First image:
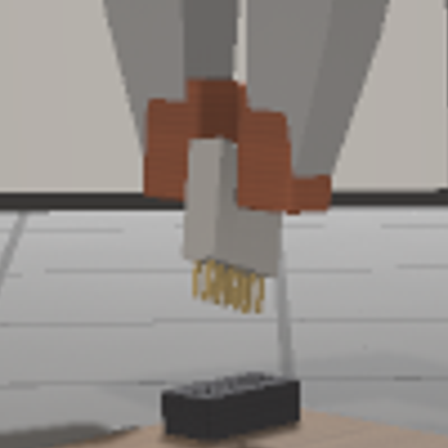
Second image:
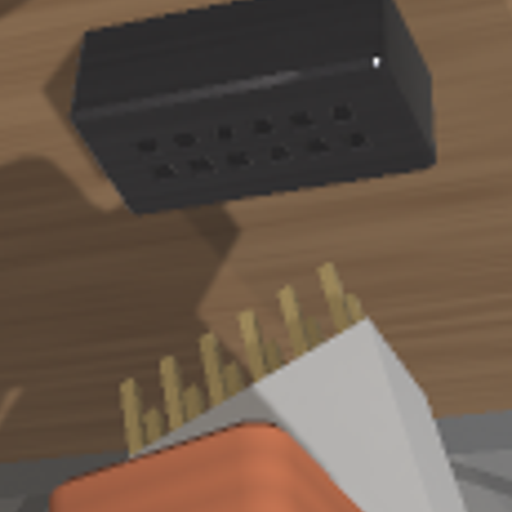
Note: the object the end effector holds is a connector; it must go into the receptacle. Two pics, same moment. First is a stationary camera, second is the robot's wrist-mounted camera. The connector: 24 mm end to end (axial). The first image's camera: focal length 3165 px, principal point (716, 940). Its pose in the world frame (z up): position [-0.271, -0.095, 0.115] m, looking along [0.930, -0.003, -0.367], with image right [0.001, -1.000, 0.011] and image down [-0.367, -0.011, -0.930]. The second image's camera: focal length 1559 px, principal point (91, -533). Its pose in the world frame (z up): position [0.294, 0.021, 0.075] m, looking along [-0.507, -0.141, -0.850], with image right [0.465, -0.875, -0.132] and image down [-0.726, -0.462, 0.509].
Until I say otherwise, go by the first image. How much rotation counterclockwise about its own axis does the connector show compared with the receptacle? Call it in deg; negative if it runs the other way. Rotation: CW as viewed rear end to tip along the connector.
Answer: 8.0
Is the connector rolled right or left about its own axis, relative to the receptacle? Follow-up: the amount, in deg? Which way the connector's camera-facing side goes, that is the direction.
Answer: Right, 8.0°
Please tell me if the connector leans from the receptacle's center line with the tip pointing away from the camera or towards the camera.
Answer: Towards
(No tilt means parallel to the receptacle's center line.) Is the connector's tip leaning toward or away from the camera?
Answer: It's leaning toward the camera.
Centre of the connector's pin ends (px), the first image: (227, 305)
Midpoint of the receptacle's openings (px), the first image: (230, 384)
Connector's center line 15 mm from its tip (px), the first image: (234, 208)
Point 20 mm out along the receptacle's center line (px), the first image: (225, 255)
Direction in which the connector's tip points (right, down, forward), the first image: [-0.08, 1.00, 0.03]
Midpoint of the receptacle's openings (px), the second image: (250, 145)
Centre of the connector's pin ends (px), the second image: (239, 343)
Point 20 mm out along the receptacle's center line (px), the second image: (231, 492)
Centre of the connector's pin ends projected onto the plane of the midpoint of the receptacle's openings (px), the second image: (250, 145)
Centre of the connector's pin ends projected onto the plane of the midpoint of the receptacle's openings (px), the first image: (230, 384)
